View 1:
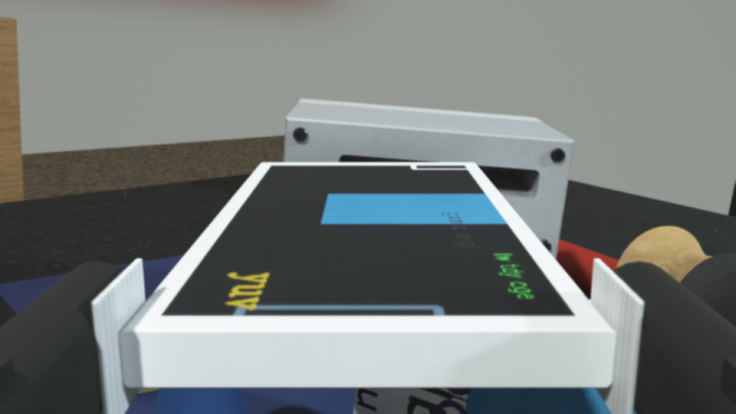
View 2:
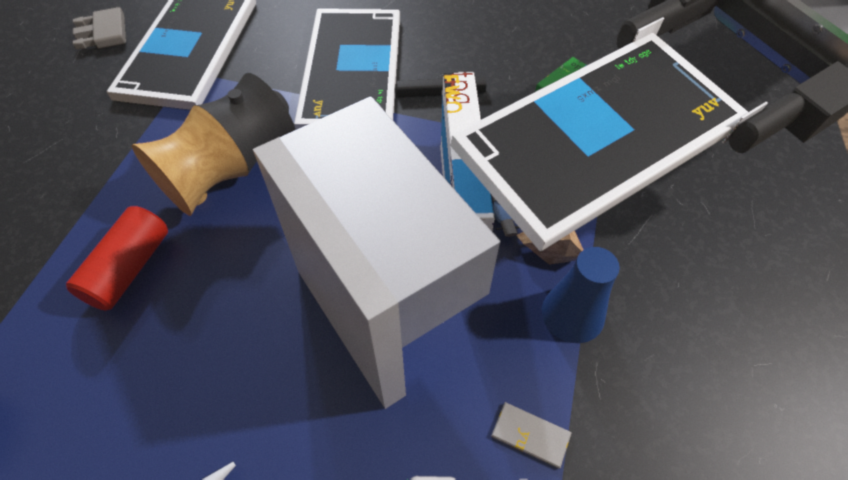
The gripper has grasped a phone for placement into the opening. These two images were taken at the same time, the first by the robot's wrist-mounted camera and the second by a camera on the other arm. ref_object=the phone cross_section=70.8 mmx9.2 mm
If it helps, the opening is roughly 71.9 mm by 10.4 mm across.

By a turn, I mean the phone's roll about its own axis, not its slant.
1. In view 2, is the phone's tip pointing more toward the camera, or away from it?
toward
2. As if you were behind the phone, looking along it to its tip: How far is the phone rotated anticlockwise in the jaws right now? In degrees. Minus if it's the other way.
0
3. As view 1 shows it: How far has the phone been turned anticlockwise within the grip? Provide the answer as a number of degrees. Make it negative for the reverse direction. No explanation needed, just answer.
0
